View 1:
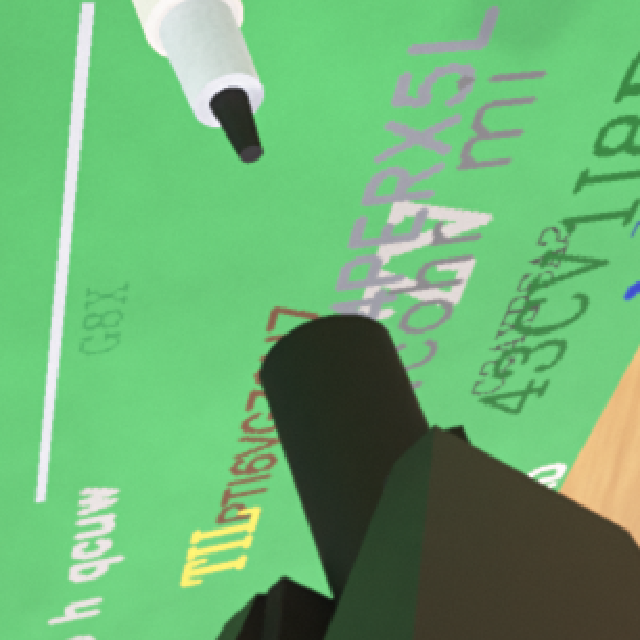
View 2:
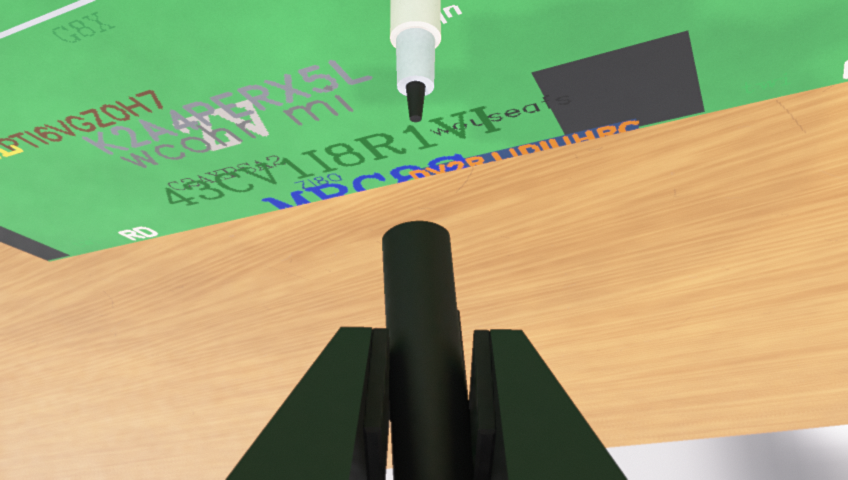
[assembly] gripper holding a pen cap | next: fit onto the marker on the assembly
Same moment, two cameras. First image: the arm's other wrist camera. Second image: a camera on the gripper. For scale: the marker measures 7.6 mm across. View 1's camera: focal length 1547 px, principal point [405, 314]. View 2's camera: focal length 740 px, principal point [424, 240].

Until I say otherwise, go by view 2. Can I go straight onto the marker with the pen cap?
Not yet. Swing the pen cap's tail end 4° left and 7° to the far side, pivoting on its leading end. Shift the pen cap 0.002 m to the far side. Then slide it straight on.

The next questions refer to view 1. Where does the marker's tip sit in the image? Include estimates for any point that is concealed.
[251, 154]

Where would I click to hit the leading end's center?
[326, 360]

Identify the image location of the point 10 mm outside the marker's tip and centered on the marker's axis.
[285, 234]

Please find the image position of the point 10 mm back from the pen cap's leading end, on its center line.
[361, 452]

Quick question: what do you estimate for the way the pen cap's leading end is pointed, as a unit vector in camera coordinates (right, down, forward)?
[-0.31, -0.70, 0.64]

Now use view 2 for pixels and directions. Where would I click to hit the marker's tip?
[415, 118]

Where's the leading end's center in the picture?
[415, 237]

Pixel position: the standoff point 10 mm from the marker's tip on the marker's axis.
[415, 166]

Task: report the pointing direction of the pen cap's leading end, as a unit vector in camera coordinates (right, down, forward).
[-0.07, -0.86, 0.50]

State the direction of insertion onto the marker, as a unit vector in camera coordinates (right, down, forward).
[-0.01, -0.92, 0.40]

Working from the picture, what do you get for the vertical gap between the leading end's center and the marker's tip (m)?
0.024 m

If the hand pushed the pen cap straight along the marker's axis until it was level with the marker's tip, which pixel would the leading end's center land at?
[415, 114]

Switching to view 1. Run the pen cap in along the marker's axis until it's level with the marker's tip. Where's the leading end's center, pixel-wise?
[237, 150]
